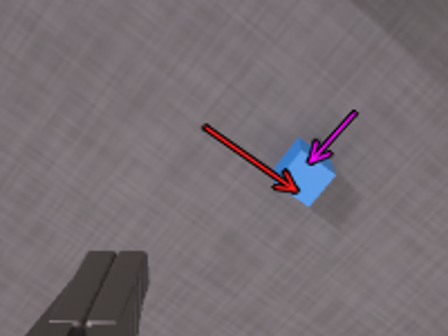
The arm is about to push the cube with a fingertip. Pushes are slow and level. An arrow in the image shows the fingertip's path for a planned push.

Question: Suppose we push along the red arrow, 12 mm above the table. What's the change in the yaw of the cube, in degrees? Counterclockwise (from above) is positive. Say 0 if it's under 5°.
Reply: 59
